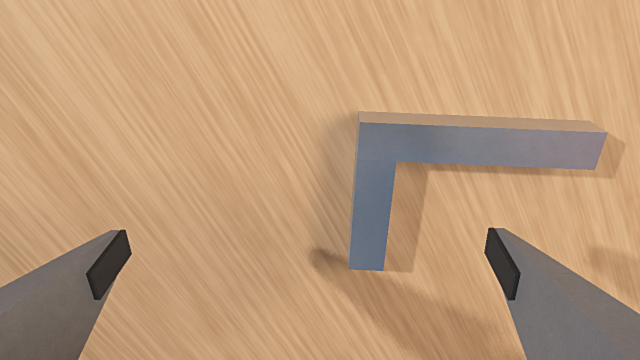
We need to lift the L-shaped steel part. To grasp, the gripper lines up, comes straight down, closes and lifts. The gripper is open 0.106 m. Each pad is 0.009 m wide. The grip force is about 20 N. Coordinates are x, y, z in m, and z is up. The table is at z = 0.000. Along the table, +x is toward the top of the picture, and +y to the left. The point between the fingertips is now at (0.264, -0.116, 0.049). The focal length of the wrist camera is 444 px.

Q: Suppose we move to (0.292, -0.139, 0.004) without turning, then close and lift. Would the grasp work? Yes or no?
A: No

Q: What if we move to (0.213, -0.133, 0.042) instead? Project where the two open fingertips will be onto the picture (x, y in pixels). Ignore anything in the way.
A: (209, 347) and (504, 348)

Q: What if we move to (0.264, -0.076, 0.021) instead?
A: (50, 195) and (345, 192)

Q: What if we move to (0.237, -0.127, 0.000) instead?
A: (214, 228) and (467, 226)
